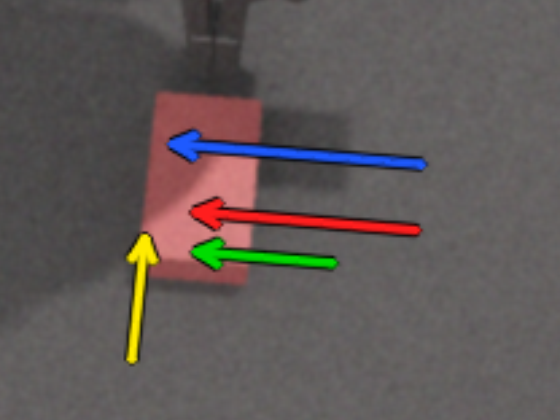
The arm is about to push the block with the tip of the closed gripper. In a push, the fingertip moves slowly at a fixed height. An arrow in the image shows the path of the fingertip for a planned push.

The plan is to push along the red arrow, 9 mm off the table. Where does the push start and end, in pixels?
From (416, 230) to (196, 212)

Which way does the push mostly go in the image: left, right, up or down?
left

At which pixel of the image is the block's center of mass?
(201, 187)

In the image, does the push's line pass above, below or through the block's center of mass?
Below it

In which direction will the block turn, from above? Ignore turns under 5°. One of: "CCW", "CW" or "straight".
CW
